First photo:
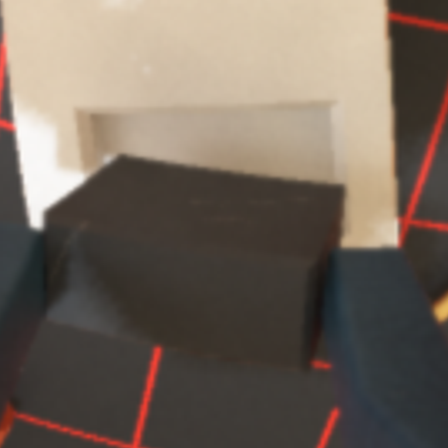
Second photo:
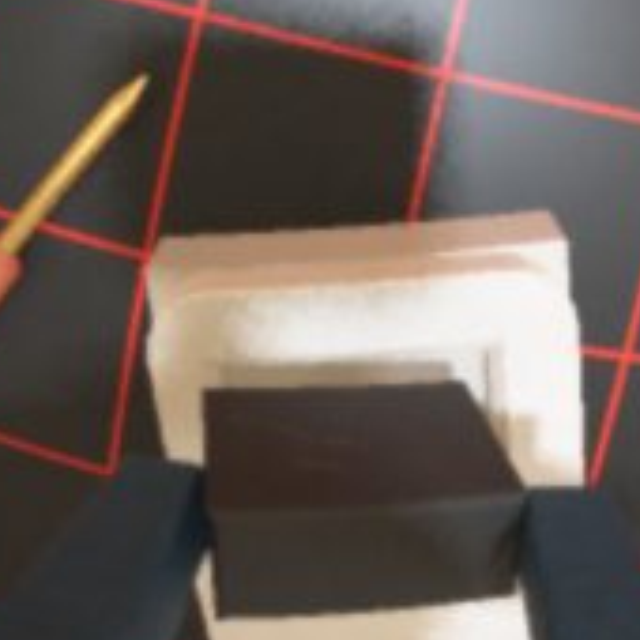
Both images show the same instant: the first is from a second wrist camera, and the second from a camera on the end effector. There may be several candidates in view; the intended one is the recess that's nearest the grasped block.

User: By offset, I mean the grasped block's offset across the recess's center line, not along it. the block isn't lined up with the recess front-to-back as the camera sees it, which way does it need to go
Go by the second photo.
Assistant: back, away from the camera
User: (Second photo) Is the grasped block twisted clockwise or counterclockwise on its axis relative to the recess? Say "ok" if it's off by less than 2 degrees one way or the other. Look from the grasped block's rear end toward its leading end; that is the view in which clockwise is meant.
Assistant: Clockwise
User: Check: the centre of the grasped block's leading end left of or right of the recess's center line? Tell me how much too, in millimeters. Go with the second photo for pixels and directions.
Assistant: Left, 3.6 mm
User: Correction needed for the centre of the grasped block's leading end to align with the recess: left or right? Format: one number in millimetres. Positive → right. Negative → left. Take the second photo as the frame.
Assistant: 3.6
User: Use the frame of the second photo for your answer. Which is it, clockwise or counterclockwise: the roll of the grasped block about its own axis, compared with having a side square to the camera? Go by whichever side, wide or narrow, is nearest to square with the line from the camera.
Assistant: Clockwise
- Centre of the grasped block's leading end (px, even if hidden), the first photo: (228, 217)
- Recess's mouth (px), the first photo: (212, 175)
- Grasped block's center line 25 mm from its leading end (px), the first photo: (179, 285)
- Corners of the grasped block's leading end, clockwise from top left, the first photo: (128, 158), (339, 188), (332, 272), (126, 240)
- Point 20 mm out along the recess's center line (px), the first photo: (195, 229)
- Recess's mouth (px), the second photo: (359, 428)
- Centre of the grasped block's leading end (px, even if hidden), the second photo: (333, 433)
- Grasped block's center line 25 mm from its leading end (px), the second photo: (365, 545)
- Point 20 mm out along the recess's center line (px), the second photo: (361, 501)
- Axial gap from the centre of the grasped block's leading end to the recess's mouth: 8.1 mm
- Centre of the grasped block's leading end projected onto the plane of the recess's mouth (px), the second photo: (334, 407)
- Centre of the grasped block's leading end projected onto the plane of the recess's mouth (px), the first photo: (234, 196)
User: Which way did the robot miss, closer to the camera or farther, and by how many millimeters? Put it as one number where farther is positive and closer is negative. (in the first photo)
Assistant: +2.6 mm
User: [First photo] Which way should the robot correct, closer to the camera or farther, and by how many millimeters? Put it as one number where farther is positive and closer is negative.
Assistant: -2.6 mm
